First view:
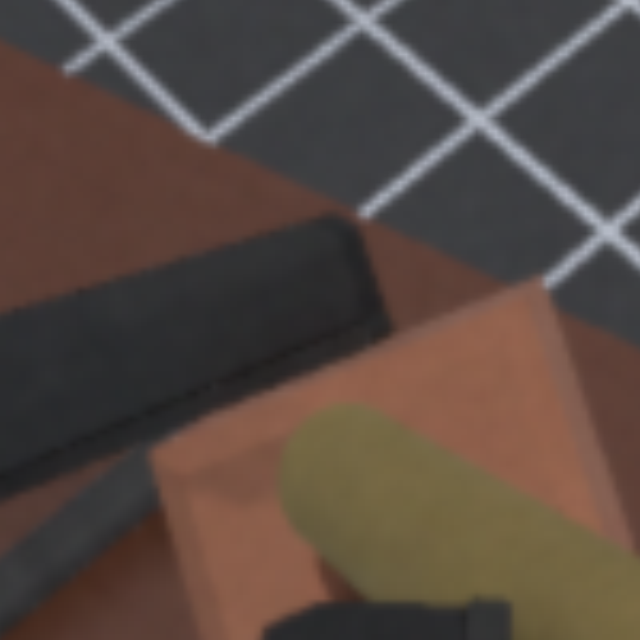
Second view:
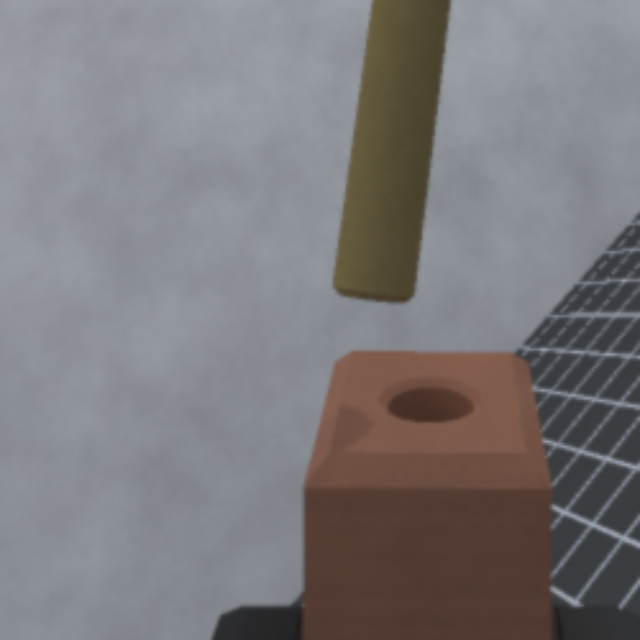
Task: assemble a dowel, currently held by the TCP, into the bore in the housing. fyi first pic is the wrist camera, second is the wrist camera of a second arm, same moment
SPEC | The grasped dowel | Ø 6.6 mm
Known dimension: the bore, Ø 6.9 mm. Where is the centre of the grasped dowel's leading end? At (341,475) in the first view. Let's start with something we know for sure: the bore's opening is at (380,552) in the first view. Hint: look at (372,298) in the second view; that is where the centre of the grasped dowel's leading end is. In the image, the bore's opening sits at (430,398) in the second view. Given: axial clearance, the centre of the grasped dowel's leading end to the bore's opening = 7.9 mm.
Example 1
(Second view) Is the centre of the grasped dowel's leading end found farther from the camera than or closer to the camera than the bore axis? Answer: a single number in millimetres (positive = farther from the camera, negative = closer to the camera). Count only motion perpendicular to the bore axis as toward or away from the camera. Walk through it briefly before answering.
Tip at (372,298), bore at (430,398)
Gap along the axis ≈ 7.9 mm
Pushed straight in, it lands at (372,396)
Its miss has a component of 3.1 px farther from the camera
Scale that way ≈ 5.62 px/mm
Offset = 3.1 / 5.62 = 0.6 mm
Answer: 0.6

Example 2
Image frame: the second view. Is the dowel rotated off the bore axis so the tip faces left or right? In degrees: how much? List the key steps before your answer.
Tip at (372,298)
20 mm back along its center line: (405,50)
If it were straight, that would be at (372,46)
The difference has a component of 32.2 px right
At about 12.38 px/mm, that's 32.2 / 12.38 = 2.6 mm
Its rear end leans asin(2.6 / 20) = 7° that way, so its tip points left
Answer: 7 degrees left

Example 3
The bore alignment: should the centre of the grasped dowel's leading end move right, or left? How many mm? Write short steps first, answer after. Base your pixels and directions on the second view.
Tip at (372,298), bore at (430,398)
Gap along the axis ≈ 7.9 mm
Pushed straight in, it lands at (372,396)
Its miss has a component of 57.8 px left
Scale that way ≈ 12.63 px/mm
Offset = 57.8 / 12.63 = 4.6 mm
Answer: 4.6 mm right

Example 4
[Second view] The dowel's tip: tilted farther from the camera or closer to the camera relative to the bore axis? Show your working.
If it were straight, the dowel would be seen about 70° from end-on
It's seen about 86° from end-on
Its rear end leans 86 - 70 = 16° farther from the camera, so its tip points closer to the camera
Answer: Closer
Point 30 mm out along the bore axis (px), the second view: (430,20)
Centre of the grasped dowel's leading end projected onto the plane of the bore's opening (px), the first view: (358,456)

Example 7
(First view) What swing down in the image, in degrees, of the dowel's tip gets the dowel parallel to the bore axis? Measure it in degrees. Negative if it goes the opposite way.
1

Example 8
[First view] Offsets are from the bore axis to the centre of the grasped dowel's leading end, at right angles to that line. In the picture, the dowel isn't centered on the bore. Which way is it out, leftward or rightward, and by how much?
Leftward, 1.3 mm
